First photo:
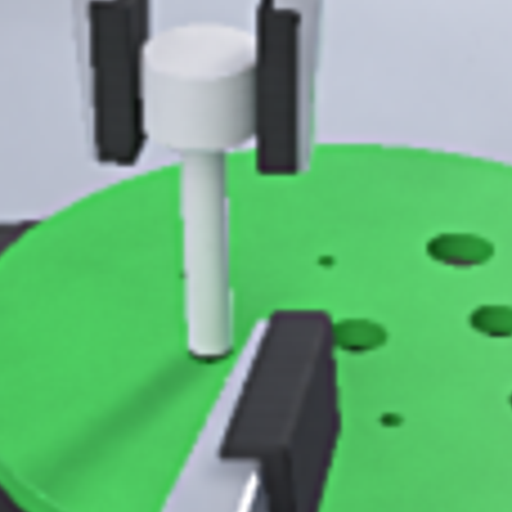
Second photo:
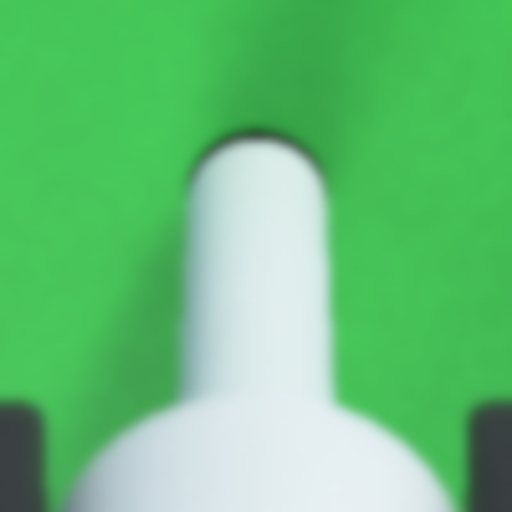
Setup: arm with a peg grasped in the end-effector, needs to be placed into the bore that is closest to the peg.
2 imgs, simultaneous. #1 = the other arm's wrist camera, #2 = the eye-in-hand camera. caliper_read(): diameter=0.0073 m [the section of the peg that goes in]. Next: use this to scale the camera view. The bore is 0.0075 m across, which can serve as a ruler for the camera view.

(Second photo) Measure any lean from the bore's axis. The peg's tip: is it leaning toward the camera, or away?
toward
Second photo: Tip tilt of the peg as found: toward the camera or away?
As found, the tip is tilted 2° toward the camera.
